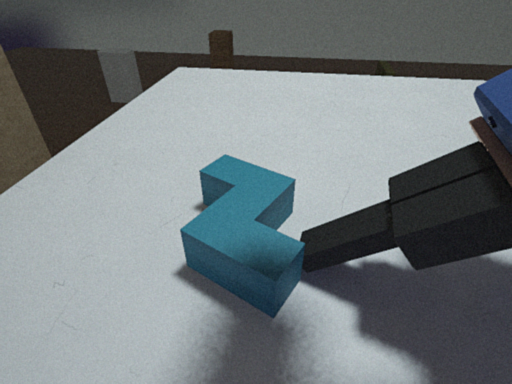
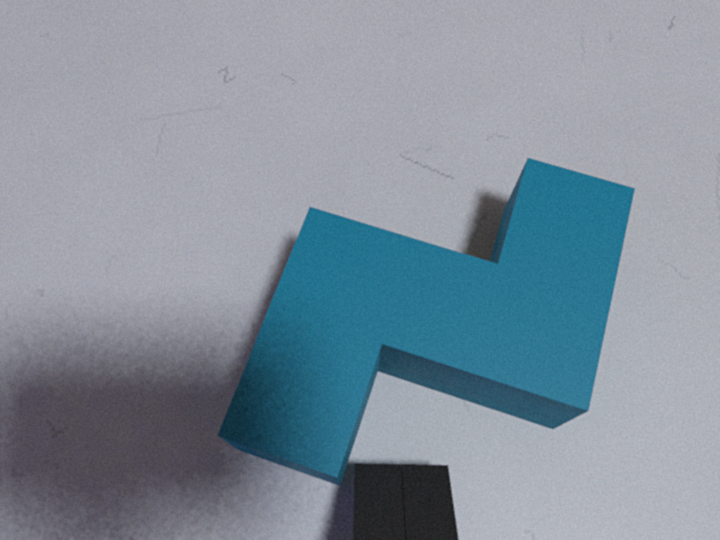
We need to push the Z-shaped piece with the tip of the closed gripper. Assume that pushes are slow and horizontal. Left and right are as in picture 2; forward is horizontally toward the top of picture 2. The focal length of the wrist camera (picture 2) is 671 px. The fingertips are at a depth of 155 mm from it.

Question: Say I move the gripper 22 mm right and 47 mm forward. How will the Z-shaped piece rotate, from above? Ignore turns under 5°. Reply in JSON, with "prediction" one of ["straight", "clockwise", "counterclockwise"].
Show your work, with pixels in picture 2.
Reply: The push goes from (400, 477) to (482, 284).
In picture 2, it goes mostly up.
The center of mass is at (434, 320). Projected to the push's height, it's at (431, 329).
The push's line passes right of the center of mass.
Pushing up, right of the center of mass, turns it counterclockwise.
Answer: {"prediction": "counterclockwise"}

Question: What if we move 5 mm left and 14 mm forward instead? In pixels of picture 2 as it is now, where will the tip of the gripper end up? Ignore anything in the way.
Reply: (376, 417)
